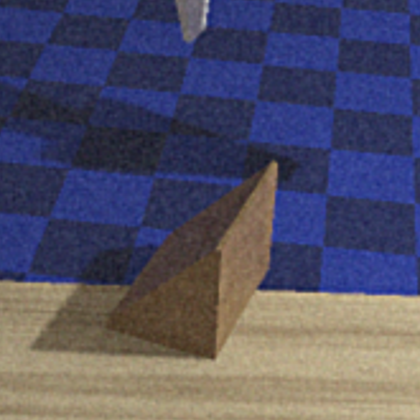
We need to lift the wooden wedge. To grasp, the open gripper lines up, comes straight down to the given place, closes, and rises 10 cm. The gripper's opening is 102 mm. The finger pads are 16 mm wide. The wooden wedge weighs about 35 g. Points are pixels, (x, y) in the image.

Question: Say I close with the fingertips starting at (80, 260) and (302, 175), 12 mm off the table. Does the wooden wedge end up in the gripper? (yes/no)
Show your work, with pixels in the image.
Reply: Way in: clear.
The fingers overlap it by 9 mm from their tips.
They meet a corner or a slope.
That's too steep for friction to hold.
Answer: no
